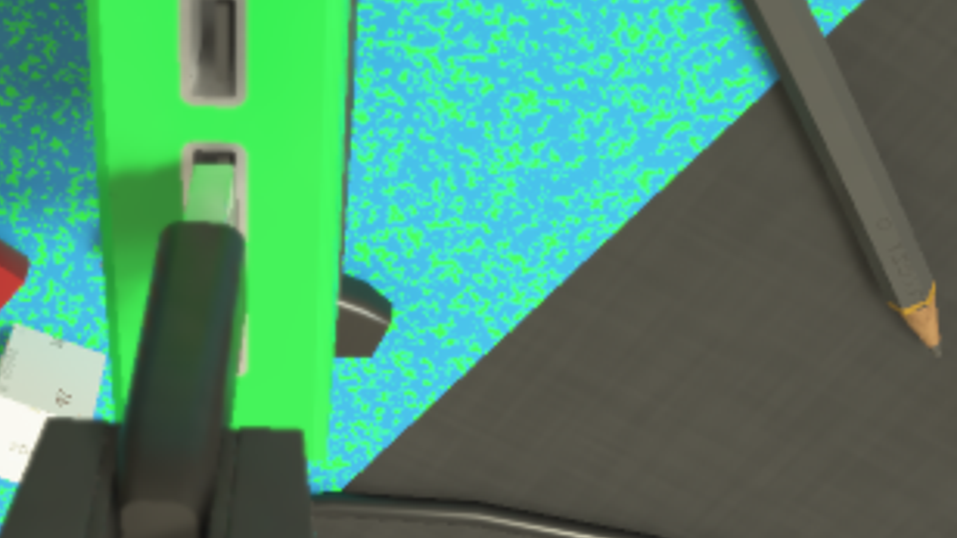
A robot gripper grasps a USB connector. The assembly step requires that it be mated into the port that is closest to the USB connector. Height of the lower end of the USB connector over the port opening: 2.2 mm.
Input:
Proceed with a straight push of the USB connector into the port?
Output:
Yes. It's lined up and straight, so push it straight in.
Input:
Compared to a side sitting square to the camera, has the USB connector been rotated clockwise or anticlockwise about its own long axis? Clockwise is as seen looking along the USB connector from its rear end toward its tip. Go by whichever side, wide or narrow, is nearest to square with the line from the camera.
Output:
anticlockwise
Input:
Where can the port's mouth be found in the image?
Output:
[214, 196]
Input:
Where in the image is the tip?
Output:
[214, 208]
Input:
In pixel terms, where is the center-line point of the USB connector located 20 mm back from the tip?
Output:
[195, 320]
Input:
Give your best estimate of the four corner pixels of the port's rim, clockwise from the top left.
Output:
[191, 149], [236, 151], [237, 241], [194, 239]
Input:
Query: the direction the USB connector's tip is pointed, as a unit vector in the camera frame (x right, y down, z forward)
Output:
[0.02, -0.69, 0.72]
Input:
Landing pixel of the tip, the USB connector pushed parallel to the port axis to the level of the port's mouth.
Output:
[216, 197]
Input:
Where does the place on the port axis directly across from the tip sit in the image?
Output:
[213, 207]
